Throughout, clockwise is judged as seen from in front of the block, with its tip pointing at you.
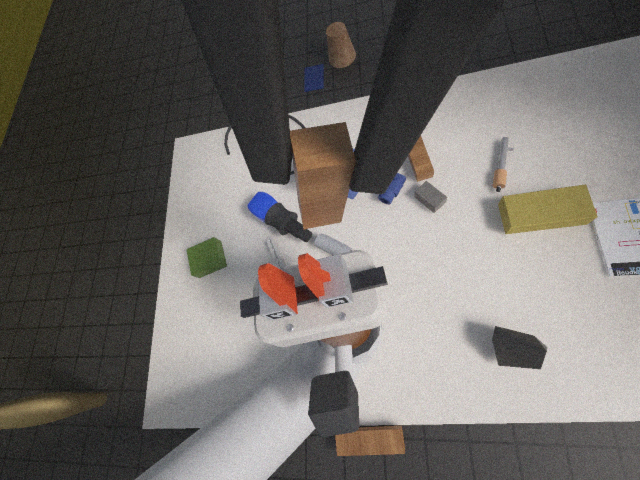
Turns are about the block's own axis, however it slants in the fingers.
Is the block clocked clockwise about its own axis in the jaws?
yes
